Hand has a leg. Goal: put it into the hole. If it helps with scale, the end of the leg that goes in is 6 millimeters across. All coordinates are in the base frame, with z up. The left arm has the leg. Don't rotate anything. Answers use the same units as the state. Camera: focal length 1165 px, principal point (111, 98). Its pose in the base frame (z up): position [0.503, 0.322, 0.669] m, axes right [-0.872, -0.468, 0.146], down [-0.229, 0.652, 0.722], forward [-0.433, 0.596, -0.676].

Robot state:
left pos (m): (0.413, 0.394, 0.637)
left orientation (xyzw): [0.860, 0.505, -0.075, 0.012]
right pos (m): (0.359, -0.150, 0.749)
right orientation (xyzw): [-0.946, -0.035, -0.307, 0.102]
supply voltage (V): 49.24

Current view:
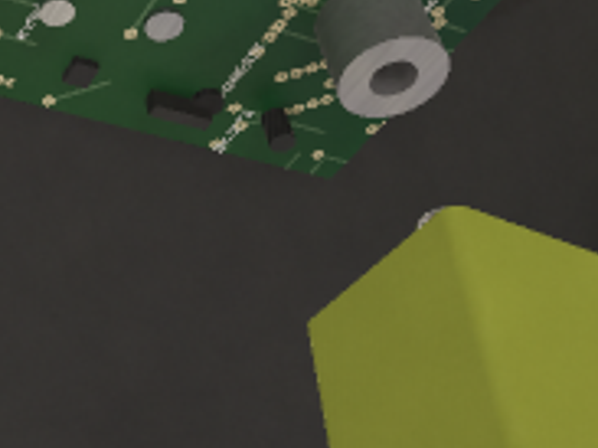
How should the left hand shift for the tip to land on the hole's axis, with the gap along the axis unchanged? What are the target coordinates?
(0.410, 0.394, 0.637)
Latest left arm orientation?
[0.860, 0.505, -0.075, 0.012]
